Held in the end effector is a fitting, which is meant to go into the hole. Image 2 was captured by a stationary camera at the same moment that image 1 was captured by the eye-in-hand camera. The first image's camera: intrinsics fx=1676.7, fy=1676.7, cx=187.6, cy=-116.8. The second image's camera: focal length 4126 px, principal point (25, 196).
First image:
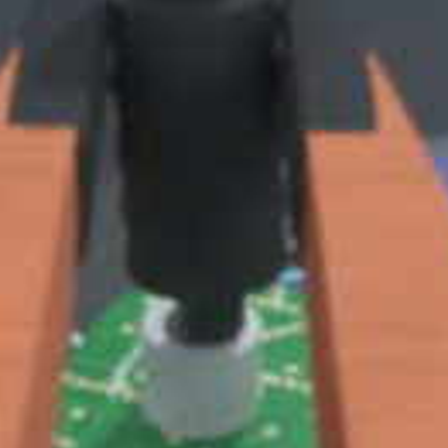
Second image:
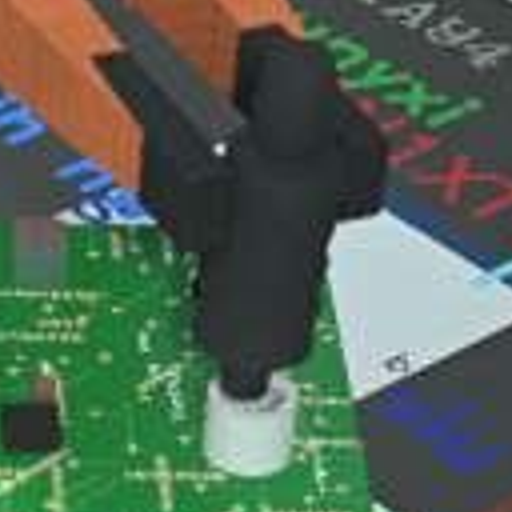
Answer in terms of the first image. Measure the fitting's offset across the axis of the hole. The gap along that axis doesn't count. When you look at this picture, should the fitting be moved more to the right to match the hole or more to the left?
left
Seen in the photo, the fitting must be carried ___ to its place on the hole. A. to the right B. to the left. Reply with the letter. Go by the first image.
B
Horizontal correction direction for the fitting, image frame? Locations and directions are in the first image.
left
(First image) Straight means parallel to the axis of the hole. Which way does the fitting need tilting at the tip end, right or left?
Left
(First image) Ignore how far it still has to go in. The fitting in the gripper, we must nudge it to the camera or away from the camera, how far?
Away from the camera, 1.0 mm.
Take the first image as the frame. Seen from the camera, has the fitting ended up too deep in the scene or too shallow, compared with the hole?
Too shallow
